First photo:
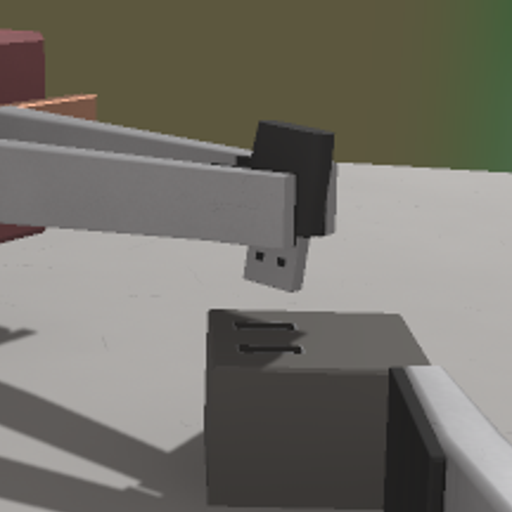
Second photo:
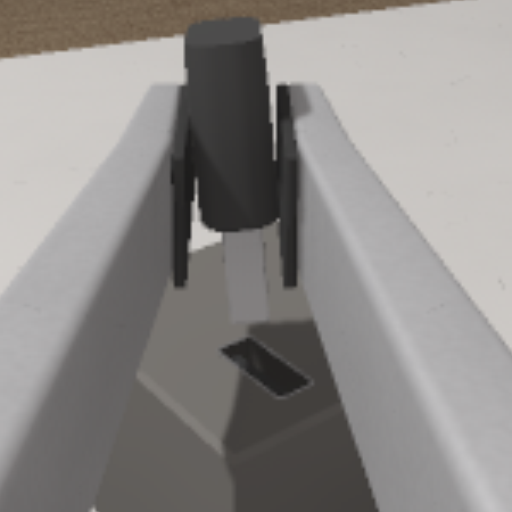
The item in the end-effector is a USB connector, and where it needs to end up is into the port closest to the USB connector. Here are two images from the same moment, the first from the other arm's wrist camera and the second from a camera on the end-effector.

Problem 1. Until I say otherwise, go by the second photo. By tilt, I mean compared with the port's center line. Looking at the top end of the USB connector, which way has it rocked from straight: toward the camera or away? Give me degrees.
Away from the camera, 4.3°
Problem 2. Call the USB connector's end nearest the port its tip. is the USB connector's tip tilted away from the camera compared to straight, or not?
no
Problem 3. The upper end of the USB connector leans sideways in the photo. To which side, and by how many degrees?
Left, 4.6°
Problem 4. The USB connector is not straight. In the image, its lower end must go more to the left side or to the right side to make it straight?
left
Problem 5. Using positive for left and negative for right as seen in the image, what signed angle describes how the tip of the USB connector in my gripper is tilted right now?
-4.6°
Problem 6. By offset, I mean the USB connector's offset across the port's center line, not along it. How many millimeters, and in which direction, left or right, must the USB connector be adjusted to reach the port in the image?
2 mm, right
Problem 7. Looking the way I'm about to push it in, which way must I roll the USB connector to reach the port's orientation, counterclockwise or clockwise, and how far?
Counterclockwise, 36.2°.
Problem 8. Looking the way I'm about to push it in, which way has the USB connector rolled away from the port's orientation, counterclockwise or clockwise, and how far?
Clockwise, 36.2°.
